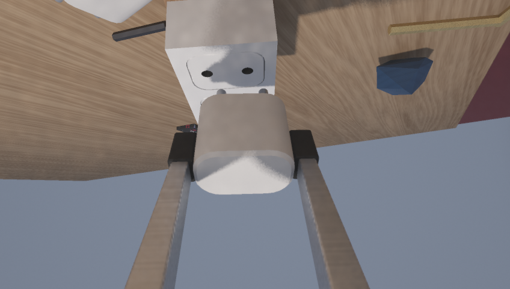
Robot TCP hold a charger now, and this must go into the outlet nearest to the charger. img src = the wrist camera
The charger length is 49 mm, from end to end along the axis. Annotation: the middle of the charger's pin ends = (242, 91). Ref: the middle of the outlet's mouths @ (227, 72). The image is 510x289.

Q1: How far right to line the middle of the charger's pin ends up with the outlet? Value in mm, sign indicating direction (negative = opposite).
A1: -6.5
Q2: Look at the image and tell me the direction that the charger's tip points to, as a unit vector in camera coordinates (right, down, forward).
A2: [-0.04, -0.72, 0.69]
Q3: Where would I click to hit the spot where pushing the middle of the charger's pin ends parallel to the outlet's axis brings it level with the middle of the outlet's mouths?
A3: (241, 71)
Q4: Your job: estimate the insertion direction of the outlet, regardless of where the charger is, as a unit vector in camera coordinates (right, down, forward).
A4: [-0.07, -0.92, 0.37]
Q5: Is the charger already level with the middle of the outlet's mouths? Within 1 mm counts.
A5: no
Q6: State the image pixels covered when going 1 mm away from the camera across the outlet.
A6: 1.3
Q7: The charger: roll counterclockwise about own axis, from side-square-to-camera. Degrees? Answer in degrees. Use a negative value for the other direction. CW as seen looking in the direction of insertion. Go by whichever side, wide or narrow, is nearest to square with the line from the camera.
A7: 0
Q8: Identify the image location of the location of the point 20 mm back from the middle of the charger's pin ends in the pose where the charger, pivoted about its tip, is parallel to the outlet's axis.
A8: (244, 131)
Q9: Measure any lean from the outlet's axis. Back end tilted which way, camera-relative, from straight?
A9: Toward the camera.
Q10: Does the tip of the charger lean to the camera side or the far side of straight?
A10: It leans to the far side, by 22°.
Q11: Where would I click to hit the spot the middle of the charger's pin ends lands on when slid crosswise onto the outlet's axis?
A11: (228, 93)
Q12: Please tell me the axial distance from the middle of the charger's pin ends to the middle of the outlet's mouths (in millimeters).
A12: 11.2
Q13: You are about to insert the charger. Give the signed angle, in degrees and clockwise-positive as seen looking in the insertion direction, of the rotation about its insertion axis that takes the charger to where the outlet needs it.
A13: -3°
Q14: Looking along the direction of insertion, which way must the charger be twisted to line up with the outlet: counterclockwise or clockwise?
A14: counterclockwise
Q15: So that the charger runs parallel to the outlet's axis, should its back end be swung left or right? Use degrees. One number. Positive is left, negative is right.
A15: -2
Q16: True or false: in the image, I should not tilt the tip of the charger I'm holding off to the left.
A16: False
